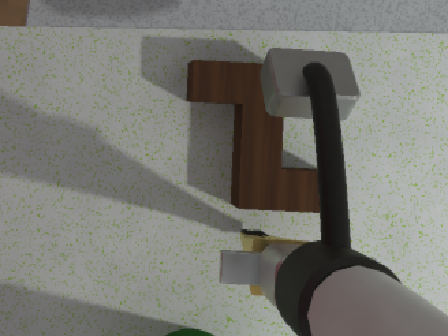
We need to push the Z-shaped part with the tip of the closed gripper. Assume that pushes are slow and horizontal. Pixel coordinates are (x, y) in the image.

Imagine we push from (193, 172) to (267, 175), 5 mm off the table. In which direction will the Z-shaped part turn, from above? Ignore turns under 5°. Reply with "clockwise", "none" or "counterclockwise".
counterclockwise
